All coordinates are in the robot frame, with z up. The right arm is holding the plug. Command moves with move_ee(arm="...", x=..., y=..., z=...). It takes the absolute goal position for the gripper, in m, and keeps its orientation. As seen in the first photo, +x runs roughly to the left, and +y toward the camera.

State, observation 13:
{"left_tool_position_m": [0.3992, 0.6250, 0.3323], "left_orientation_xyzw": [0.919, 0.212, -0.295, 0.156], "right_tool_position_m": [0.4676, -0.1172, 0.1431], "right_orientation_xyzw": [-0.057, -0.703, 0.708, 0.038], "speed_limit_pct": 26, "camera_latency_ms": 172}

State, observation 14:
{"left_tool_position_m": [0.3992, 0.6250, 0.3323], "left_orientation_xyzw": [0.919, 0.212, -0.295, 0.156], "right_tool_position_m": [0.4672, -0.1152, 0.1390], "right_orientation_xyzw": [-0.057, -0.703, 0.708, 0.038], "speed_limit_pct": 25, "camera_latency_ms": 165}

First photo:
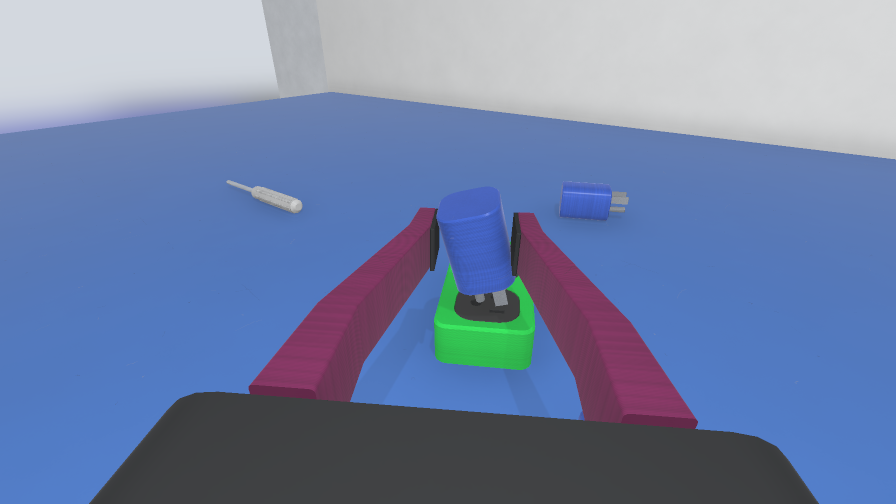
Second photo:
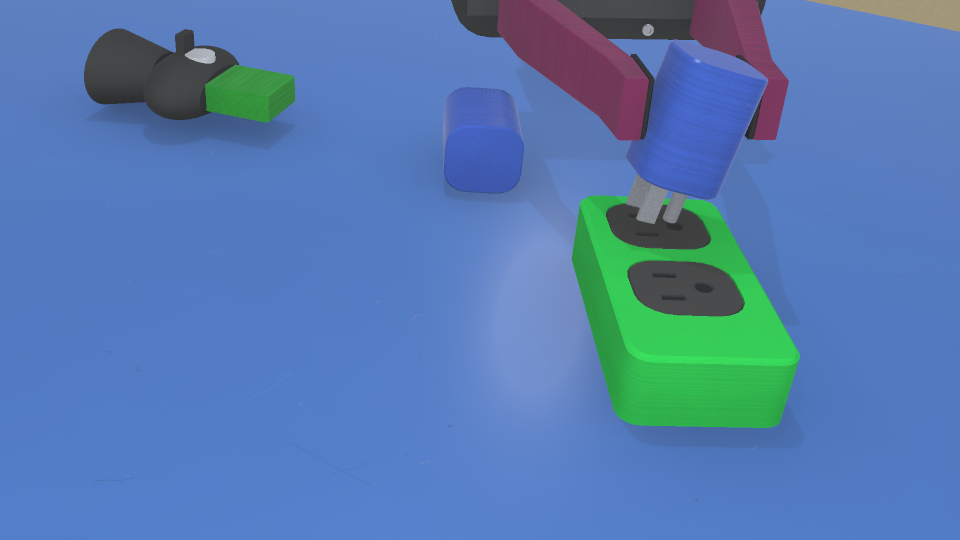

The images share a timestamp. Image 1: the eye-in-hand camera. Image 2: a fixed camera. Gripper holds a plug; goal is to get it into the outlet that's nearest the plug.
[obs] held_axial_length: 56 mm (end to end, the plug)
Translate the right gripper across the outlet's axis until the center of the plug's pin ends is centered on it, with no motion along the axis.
move_ee(arm="right", x=0.4693, y=-0.1155, z=0.1390)
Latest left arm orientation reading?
[0.919, 0.212, -0.295, 0.156]
